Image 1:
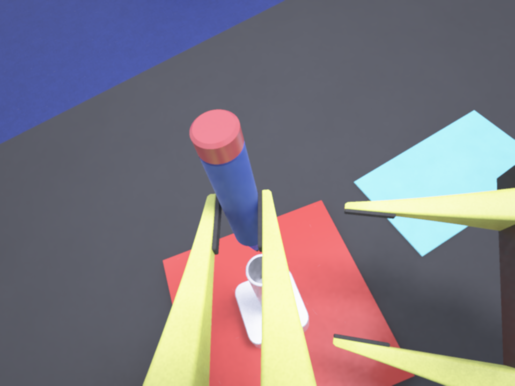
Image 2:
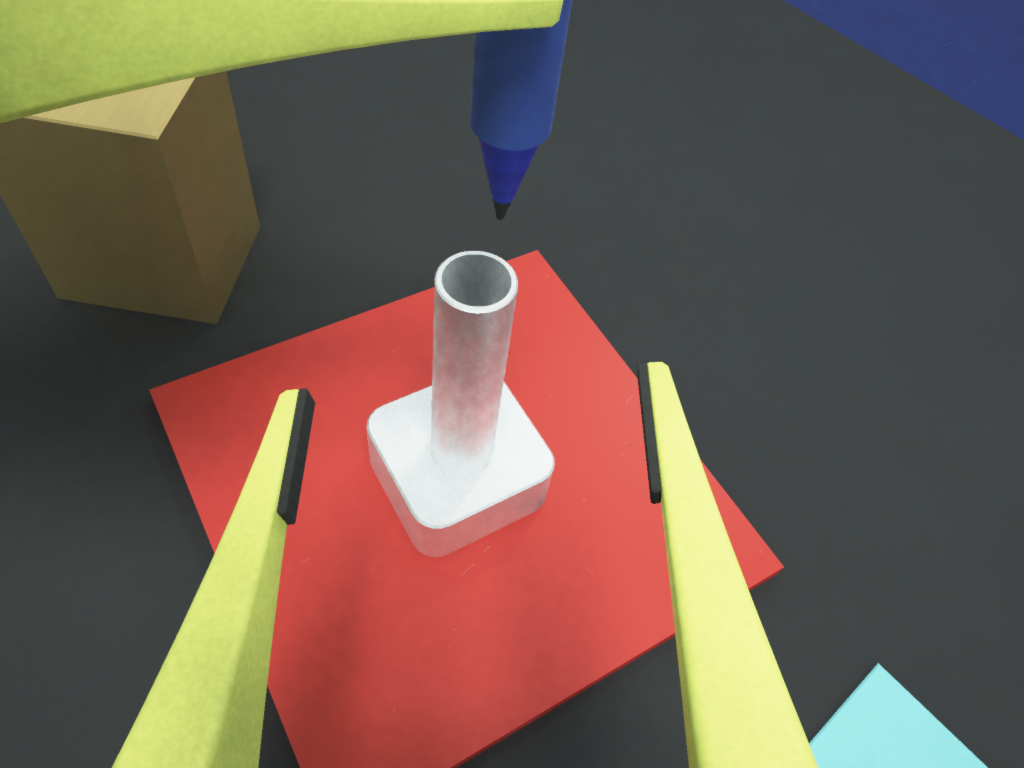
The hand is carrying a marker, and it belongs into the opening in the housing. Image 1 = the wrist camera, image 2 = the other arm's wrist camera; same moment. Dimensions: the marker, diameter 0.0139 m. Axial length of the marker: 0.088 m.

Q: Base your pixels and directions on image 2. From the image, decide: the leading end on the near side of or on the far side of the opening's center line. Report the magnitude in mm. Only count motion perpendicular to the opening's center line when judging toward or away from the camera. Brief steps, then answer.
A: Image 2: leading end at (500, 217), opening at (476, 279)
Image 1: leading end at (257, 250), opening at (262, 269)
Let g be the gap along the axis, d the offset away from image 2's camera, and s the offset to the right in image 2
s ≈ 3.4 mm
In image 2 it looks 12.1 mm out along the axis: 0.67 g + 0.74 d - 0.01 s = 12.1
In image 1 it looks 1.0 mm across the axis (right is positive): -0.84 d + 0.54 s = 1.0
Solving: g = 17.0 mm, d = 1.0 mm
Final answer: 1.0 mm to the far side
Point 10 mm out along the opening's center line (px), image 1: (259, 262)
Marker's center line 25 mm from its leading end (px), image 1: (249, 227)
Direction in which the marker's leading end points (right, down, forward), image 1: [0.13, 0.51, 0.85]
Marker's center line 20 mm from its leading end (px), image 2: (510, 130)
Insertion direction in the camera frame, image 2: [-0.10, 0.57, 0.81]
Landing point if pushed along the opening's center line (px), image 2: (493, 277)
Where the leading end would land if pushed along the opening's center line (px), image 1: (261, 262)
